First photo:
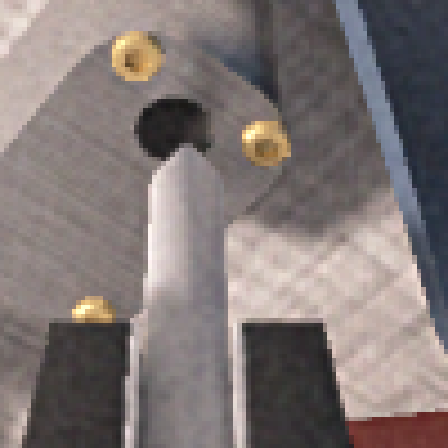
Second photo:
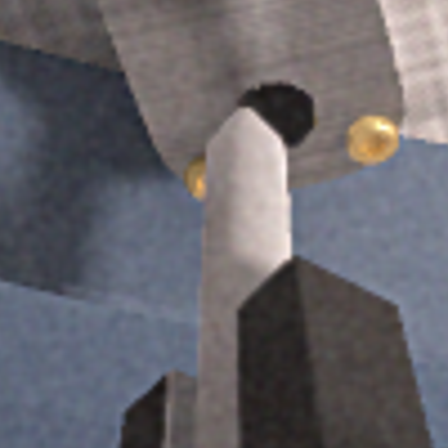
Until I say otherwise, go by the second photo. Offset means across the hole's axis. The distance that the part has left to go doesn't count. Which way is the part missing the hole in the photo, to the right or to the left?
It's missing it to the left.
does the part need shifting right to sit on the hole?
yes
